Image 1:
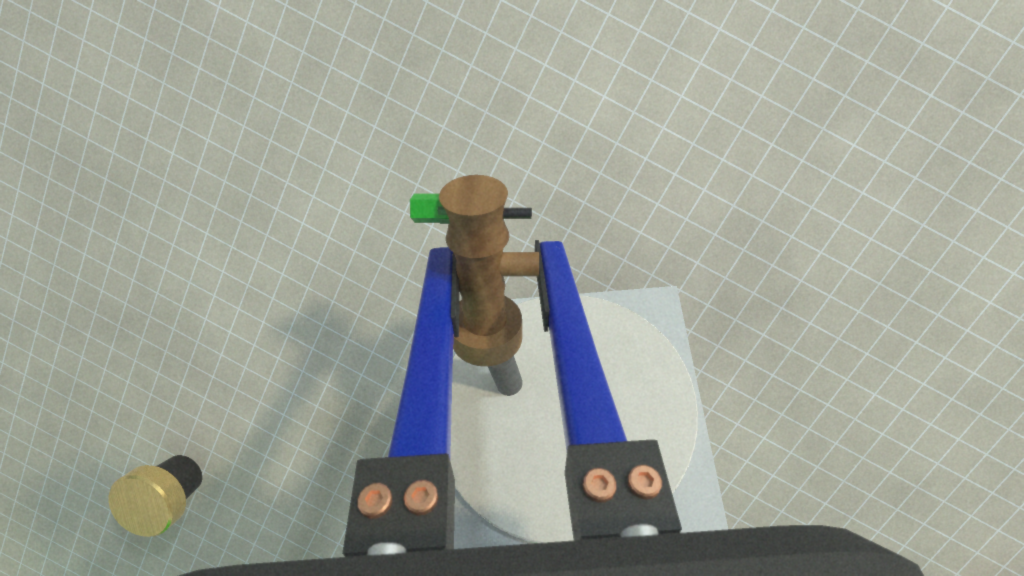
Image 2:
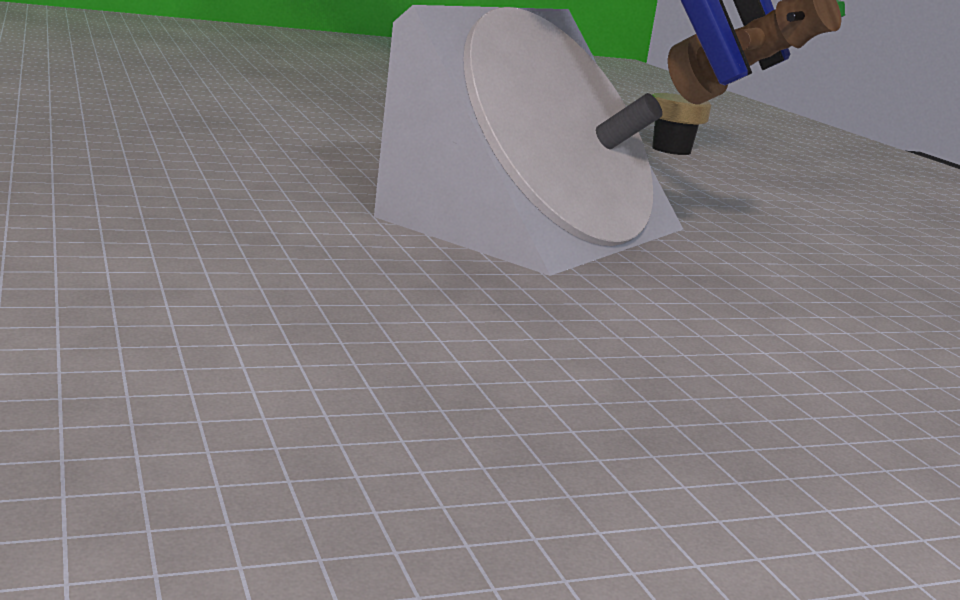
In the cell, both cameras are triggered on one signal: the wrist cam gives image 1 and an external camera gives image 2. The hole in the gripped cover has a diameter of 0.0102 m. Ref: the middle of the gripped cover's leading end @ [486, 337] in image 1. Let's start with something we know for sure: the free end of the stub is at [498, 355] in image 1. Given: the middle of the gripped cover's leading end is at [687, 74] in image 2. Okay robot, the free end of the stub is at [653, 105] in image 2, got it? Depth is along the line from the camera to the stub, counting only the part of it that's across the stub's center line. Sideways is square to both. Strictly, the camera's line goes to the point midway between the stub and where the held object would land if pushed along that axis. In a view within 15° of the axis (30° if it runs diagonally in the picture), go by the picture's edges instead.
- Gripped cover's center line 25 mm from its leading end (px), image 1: [481, 279]
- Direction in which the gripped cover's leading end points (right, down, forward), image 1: [0.02, 0.70, 0.72]
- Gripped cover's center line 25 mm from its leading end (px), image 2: [749, 44]
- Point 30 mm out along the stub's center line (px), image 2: [725, 58]
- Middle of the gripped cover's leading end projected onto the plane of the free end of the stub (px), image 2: [650, 99]
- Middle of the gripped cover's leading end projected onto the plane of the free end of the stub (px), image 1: [496, 361]
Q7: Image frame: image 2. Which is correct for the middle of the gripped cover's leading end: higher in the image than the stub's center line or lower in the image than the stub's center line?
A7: Higher
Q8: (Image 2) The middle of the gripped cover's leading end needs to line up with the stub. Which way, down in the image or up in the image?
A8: Down
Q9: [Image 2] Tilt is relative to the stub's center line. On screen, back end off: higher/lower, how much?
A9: Lower, 7°
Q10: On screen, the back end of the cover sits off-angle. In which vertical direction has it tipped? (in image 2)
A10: Down
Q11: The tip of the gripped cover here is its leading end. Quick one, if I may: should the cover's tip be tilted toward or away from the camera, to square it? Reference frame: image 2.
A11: Toward
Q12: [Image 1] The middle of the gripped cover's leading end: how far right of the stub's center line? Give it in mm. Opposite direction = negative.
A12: -1.3
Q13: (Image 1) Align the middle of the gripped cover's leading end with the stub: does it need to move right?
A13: Yes
